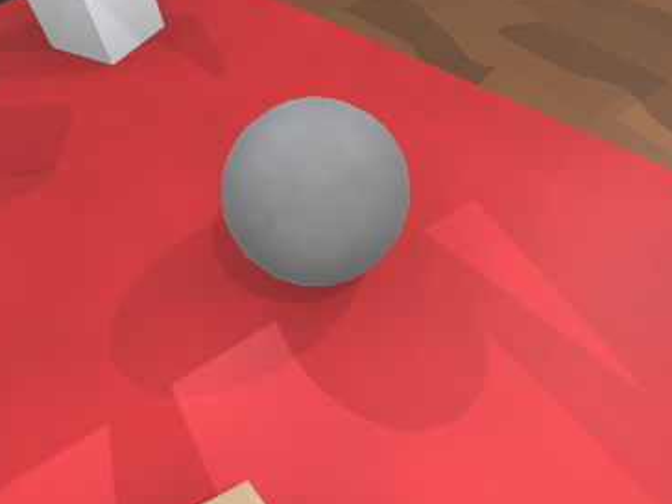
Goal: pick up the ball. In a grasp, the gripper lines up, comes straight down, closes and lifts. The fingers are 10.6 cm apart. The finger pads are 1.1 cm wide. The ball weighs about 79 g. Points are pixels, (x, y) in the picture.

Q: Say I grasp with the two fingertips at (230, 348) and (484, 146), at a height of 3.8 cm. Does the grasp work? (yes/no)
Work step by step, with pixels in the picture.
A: Way in: clear.
The fingers overlap it by 1.3 cm from their tips.
They meet a corner or a slope.
That's too steep for friction to hold.
Answer: no
